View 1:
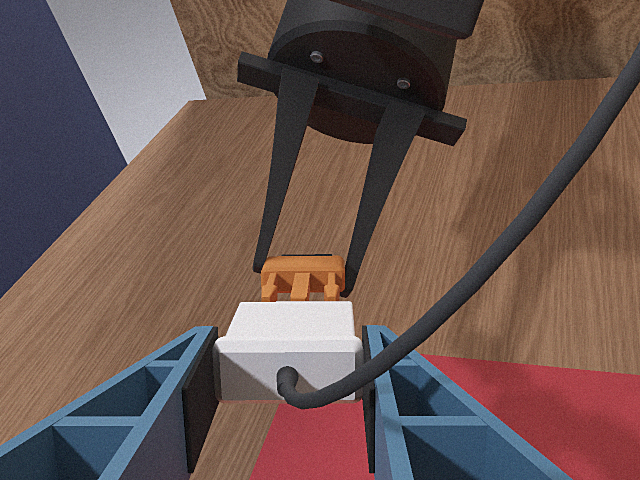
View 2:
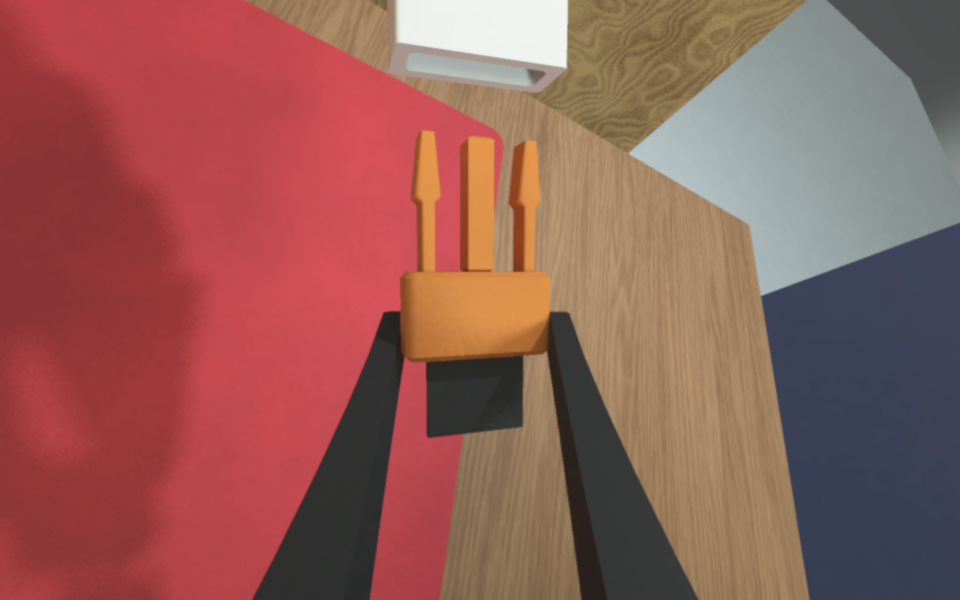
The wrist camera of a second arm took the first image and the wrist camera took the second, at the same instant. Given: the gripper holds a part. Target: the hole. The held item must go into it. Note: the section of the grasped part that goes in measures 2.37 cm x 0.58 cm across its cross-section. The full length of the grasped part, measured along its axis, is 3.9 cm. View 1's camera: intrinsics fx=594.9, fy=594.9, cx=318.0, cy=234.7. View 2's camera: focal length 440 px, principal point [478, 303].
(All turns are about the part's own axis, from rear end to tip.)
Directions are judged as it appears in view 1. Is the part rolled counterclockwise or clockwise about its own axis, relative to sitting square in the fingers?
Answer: counterclockwise
